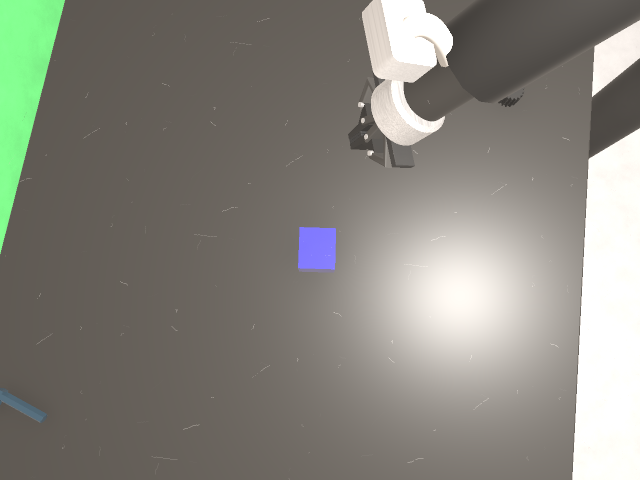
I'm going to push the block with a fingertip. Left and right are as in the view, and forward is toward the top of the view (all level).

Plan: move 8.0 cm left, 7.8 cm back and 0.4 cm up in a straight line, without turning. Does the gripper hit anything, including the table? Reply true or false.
false
